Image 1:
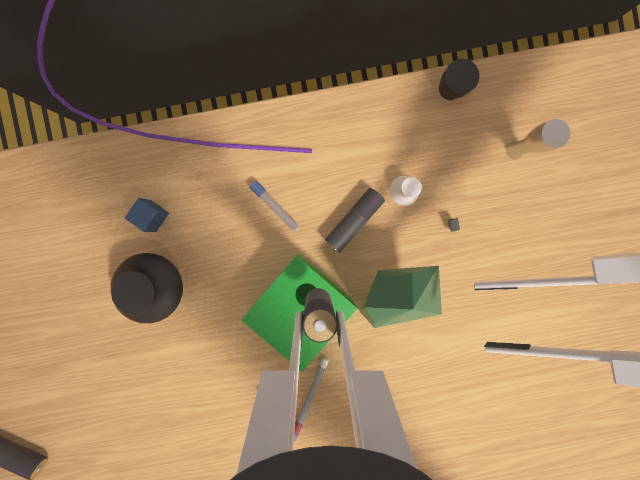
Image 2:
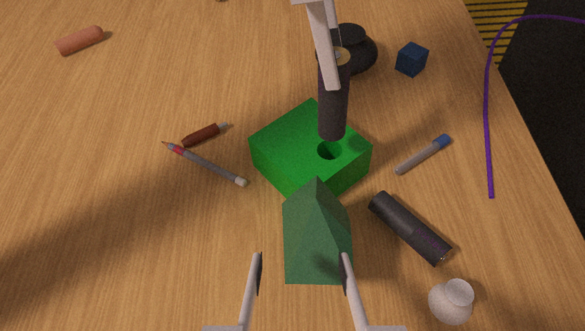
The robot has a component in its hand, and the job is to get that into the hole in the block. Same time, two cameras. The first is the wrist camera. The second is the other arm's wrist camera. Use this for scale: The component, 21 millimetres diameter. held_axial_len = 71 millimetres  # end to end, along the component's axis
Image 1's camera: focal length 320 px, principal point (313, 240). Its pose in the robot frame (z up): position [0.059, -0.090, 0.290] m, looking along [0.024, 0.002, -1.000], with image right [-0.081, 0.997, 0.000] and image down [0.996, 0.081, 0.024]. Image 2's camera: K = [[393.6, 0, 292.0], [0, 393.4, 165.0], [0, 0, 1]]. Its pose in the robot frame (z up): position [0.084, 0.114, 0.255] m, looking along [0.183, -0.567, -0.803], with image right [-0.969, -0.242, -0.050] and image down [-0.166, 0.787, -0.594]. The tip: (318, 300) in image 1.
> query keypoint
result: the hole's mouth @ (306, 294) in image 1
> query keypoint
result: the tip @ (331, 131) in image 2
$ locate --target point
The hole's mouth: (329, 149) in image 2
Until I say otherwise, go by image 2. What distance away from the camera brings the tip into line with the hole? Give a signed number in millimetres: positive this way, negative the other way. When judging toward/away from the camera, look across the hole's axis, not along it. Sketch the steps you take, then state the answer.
Tip at (331, 131), hole at (329, 149)
Gap along the axis ≈ 34.8 mm
Pushed straight in, it lands at (330, 159)
Its miss has a component of 9.6 px towards the camera
Scale that way ≈ 0.94 px/mm
Offset = 9.6 / 0.94 = 10.2 mm
Final answer: 10.2
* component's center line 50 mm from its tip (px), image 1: (319, 316)
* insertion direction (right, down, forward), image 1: [0.00, -0.02, 1.00]
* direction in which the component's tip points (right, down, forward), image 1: [0.00, -0.02, 1.00]
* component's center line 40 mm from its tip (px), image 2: (333, 92)
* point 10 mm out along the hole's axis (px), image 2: (329, 142)
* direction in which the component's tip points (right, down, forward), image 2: [0.05, 0.59, 0.80]
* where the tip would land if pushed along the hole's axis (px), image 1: (317, 292)
